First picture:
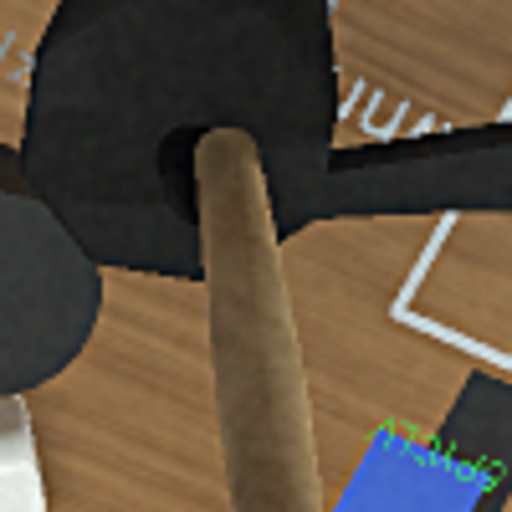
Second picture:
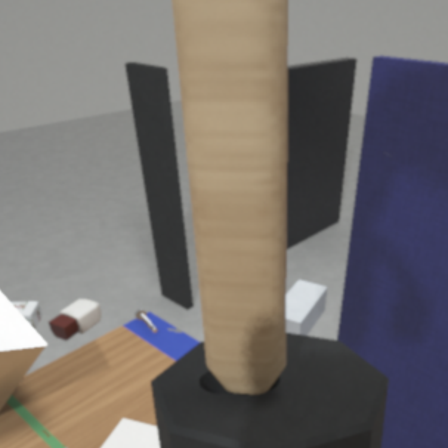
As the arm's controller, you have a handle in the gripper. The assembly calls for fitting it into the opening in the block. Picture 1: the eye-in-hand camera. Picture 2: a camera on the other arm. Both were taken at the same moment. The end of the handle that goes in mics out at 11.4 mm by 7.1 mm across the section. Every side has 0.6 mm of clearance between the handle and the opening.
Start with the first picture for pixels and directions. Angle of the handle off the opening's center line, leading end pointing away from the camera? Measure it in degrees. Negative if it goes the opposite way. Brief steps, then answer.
Leading end at (225, 162)
50 mm back along its center line: (256, 366)
If it were straight, that would be at (206, 376)
The difference has a component of 13.2 px toward the camera
At about 10.56 px/mm, that's 13.2 / 10.56 = 1.2 mm
Its rear end leans asin(1.2 / 50) = 1° that way, so its leading end points away from the camera
Final answer: 1
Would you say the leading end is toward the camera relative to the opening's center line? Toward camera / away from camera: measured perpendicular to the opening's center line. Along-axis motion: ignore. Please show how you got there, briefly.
The first picture: leading end at (225, 162), opening at (196, 175)
The second picture: leading end at (247, 384), opening at (239, 379)
Let g be the gap along the axis, d the offset away from the first picture's camera, and s the offset to the right in the first picture
s ≈ 3.1 mm
In the first picture it looks -1.9 mm out along the axis: 0.37 g + 0.93 d - 0.02 s = -1.9
In the second picture it looks -0.8 mm out along the axis: 0.87 g + 0.19 d - 0.46 s = -0.8
Solving: g = 1.3 mm, d = -2.5 mm
Final answer: Yes
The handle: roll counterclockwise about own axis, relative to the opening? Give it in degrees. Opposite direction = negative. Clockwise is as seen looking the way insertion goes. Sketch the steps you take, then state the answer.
Across its leading end, its midline runs from (206, 164) to (244, 161)
Matched to the opening, that would run from (207, 166) to (243, 158)
So it's rolled about 9° clockwise
Final answer: -9
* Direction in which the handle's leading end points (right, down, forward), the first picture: [-0.10, -0.31, 0.95]
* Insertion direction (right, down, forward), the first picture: [-0.02, -0.32, 0.95]
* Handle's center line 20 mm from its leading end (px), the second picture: (241, 254)
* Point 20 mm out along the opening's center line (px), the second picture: (234, 253)
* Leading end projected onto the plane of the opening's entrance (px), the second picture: (247, 392)
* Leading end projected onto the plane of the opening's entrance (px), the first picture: (226, 158)
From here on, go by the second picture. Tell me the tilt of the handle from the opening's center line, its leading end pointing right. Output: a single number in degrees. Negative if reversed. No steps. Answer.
0
